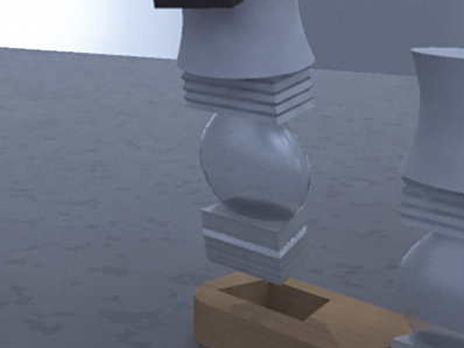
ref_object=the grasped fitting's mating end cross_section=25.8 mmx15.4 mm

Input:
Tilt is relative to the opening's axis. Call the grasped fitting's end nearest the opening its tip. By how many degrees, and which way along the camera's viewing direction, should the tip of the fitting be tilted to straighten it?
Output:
10° toward the camera

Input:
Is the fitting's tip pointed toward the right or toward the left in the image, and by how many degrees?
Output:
Toward the right, 8°

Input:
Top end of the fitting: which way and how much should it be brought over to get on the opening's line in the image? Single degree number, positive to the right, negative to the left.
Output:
8°

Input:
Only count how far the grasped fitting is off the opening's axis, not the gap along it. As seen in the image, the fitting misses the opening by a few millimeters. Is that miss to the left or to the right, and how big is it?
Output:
To the left, 5.2 mm

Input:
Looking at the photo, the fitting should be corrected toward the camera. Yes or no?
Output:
No

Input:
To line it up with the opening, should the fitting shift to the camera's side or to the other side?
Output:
the other side

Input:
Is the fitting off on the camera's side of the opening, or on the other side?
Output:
the camera's side
